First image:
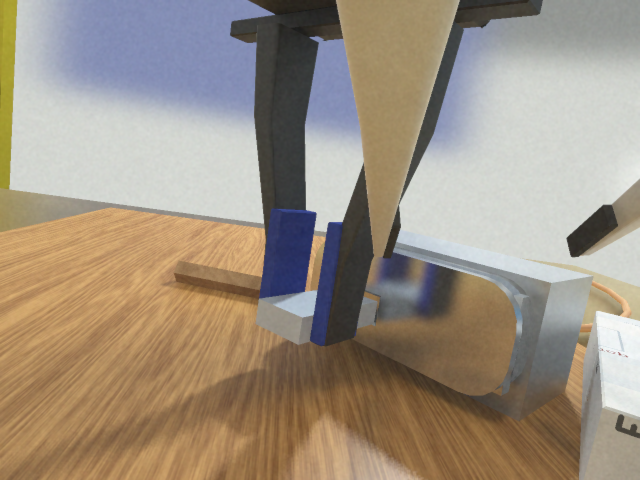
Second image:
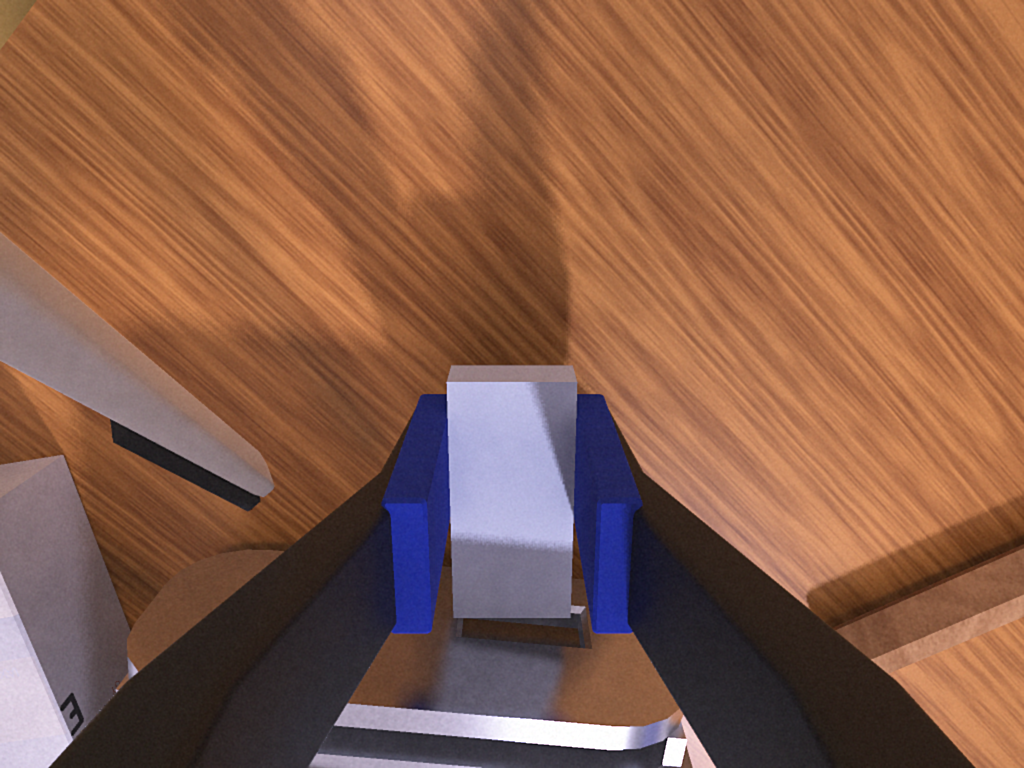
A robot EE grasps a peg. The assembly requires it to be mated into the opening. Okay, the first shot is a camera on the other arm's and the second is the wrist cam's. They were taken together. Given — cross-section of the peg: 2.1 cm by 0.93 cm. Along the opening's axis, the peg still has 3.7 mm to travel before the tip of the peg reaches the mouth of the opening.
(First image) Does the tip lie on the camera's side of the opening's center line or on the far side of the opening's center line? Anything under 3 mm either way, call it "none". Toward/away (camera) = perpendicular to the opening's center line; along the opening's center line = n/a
none

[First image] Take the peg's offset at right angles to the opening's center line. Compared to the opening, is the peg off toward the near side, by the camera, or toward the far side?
Toward the near side, 2.4 mm.

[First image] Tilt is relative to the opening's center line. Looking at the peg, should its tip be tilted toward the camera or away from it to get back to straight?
toward

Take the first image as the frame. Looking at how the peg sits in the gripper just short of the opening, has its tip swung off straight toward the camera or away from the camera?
Its tip has swung 5.8° away from the camera.

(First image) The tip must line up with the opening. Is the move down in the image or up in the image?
Up

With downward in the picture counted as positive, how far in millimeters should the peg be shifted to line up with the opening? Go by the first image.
-1.1 mm

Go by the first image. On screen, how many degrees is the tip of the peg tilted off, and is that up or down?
2.2°, up

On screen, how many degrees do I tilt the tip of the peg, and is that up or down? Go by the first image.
2.2°, down
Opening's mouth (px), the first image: (355,302)
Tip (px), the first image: (354,304)
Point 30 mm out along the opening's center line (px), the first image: (302,309)
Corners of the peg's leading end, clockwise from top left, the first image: (336,287), (377,301), (373,323), (333,308)
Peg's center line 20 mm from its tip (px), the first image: (323,311)
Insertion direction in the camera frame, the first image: [0.72, 0.00, 0.70]
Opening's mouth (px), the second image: (523,621)
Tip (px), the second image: (512,602)
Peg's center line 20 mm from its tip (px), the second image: (512,505)
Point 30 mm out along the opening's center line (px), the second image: (543,474)
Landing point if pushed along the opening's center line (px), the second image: (509,619)
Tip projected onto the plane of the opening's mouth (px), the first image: (360,304)
